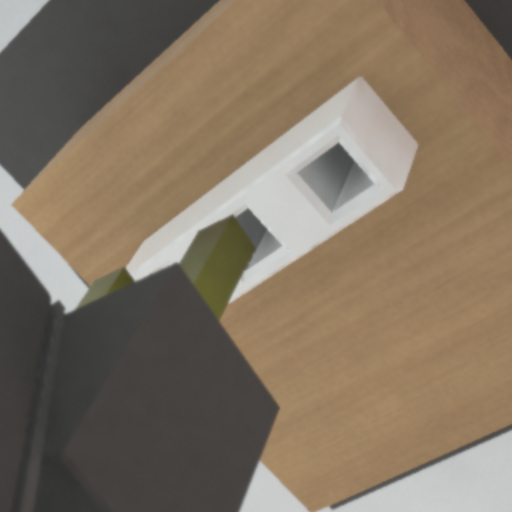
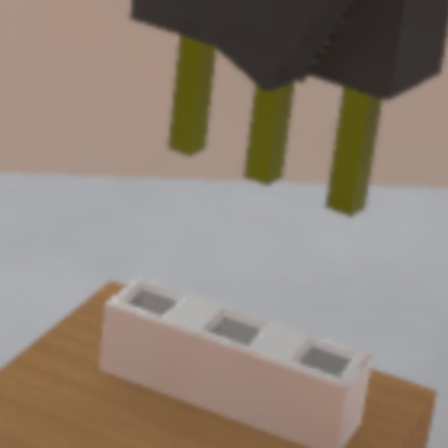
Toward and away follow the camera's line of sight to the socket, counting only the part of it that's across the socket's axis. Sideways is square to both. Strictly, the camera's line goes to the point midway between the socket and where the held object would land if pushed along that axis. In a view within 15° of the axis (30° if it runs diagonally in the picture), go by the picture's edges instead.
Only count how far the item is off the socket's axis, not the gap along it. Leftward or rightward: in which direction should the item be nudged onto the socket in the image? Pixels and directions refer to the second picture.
Leftward
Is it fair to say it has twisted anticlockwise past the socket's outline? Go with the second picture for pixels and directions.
No
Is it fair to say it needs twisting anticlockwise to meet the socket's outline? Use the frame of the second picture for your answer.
Yes
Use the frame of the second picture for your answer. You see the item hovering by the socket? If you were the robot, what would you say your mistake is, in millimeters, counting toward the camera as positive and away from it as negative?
-8.0 mm
